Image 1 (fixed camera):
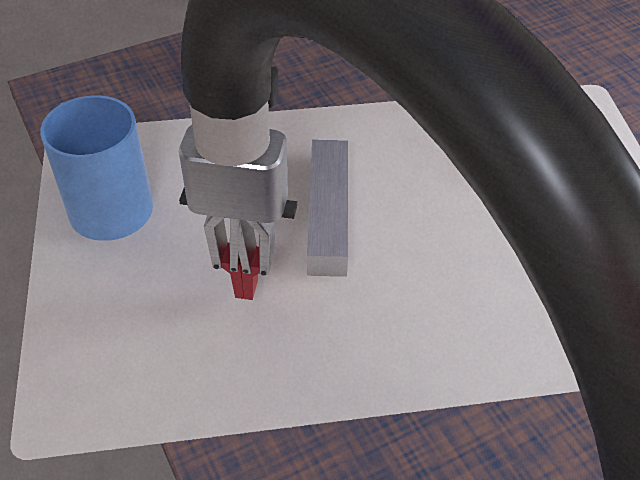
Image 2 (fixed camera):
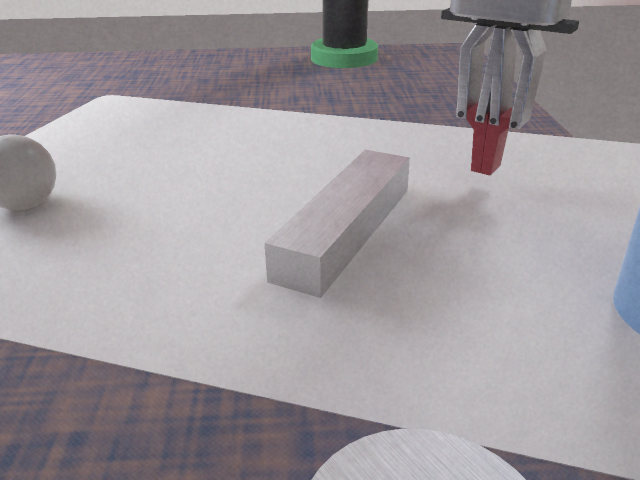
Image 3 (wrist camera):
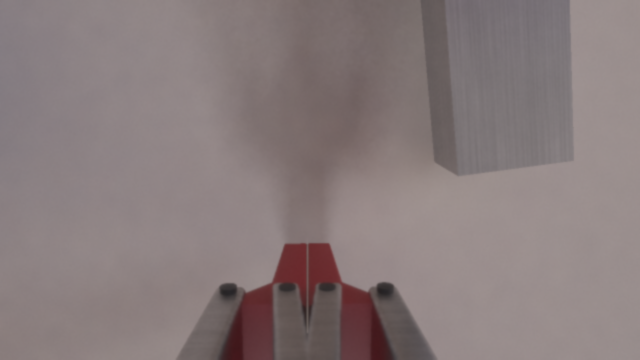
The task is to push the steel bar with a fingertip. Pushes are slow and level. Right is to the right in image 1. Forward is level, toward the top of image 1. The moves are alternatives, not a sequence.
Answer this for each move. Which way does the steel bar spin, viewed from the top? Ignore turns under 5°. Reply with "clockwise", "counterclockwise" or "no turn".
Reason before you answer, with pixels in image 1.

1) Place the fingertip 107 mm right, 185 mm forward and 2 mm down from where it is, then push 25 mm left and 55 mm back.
Center of mass: (328, 204)
Path: (360, 148) to (336, 186)
Looking along the push, its line passes 2 mm right of the center of mass.
The fingertip meets that side 67° from head-on, so it slides along it, and the force ends up right of the center of mass.
That turns it counterclockwise.
Answer: counterclockwise

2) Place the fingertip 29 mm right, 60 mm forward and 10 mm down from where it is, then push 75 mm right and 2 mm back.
Center of mass: (328, 204)
Path: (281, 244) to (360, 246)
Looking along the push, its line passes 47 mm right of the center of mass.
Pushing on the right turns it counterclockwise.
Answer: counterclockwise

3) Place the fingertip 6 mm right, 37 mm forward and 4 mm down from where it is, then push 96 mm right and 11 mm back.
Center of mass: (328, 204)
Path: (255, 260) to (360, 269)
Looking along the push, its line passes 76 mm right of the center of mass.
Pushing on the right turns it counterclockwise.
Answer: counterclockwise

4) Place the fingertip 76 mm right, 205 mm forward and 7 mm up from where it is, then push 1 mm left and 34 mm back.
Center of mass: (328, 204)
Path: (330, 129) to (329, 151)
The line of the push goes through the center of mass.
That leaves almost no lever to turn it.
Answer: no turn

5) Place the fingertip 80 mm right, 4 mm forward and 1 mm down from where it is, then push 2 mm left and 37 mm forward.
Center of mass: (328, 204)
Path: (336, 286) to (333, 254)
The line of the push goes through the center of mass.
That leaves almost no lever to turn it.
Answer: no turn
